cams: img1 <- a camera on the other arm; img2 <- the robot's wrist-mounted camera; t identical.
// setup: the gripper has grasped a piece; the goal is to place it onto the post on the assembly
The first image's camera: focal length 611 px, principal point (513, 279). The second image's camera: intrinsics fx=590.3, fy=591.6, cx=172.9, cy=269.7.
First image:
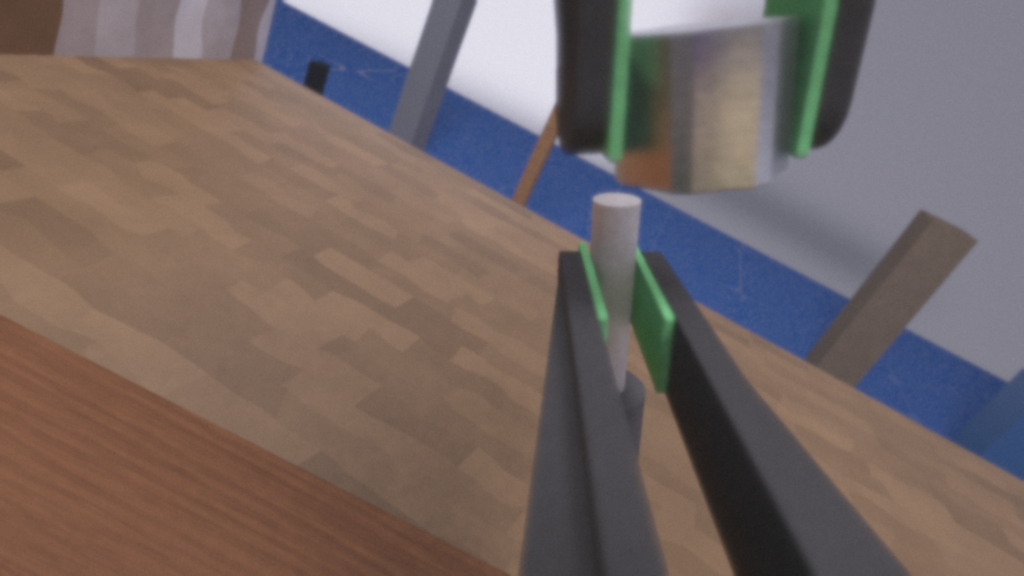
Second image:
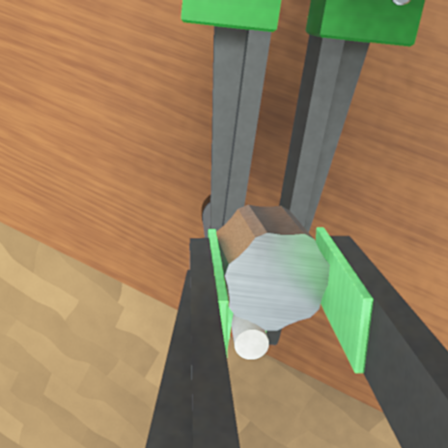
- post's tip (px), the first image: (616, 199)
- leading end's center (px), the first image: (696, 171)
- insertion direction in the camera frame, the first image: [0.00, 0.91, 0.41]
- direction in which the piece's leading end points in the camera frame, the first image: [0.10, 0.91, 0.39]
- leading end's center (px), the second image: (258, 248)
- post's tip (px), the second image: (251, 344)
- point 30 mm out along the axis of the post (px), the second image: (273, 440)
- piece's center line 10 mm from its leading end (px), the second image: (272, 272)
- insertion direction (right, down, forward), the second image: [0.01, -0.39, 0.92]
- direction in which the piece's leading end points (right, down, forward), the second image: [-0.09, -0.41, 0.91]
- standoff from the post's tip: 10.4 mm
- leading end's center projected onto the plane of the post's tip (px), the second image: (251, 229)
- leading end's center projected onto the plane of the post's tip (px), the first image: (684, 266)

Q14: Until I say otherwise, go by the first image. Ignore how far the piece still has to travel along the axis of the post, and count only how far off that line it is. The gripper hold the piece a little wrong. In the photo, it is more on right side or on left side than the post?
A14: Right side

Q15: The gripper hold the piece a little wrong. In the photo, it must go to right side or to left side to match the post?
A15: Left side

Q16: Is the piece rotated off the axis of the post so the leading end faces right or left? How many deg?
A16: 6 degrees right

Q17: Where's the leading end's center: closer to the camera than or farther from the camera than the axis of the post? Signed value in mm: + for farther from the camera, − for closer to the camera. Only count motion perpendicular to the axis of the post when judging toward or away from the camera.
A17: -23.5

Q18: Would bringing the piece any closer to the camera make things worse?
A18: Yes
